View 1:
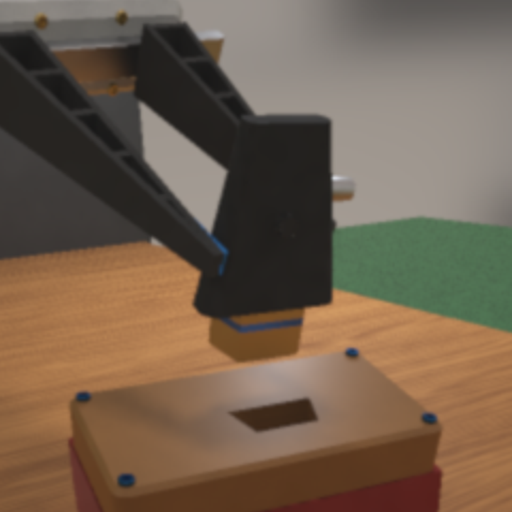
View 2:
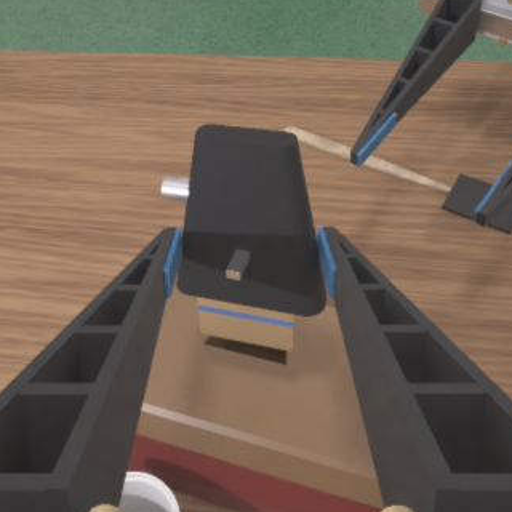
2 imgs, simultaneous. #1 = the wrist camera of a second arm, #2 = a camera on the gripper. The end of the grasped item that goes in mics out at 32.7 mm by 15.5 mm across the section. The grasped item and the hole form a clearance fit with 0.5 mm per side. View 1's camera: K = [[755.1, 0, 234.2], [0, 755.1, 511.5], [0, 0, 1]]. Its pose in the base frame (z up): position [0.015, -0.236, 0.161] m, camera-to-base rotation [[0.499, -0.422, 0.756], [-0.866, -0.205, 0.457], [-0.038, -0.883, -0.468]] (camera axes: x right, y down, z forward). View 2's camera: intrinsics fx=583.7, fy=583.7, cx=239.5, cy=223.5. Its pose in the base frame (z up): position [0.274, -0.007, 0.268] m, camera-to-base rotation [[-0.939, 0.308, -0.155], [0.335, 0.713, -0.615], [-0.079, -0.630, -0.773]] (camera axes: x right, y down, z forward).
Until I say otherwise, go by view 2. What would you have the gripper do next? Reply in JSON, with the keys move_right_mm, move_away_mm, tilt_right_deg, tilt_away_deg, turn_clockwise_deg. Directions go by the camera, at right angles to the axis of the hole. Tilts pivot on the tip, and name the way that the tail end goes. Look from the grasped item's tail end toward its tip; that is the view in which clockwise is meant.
{"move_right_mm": -0.4, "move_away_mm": 12.4, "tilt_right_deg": 1, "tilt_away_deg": -4, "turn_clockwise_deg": 2}
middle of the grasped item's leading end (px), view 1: (258, 349)
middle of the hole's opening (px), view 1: (278, 415)
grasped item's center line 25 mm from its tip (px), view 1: (266, 282)
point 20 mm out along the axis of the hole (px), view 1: (282, 366)
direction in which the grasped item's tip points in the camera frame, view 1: [-0.09, 0.76, 0.65]
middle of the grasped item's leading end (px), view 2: (251, 327)
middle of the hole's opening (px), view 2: (250, 337)
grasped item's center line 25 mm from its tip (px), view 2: (249, 273)
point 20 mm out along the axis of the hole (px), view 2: (250, 303)
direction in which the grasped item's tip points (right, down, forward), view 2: [0.03, 0.80, 0.59]
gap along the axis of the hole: 21.8 mm
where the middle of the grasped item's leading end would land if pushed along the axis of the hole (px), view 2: (252, 364)
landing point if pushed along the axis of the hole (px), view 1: (255, 402)
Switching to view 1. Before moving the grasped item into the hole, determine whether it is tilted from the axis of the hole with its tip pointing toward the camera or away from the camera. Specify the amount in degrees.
2.5° away
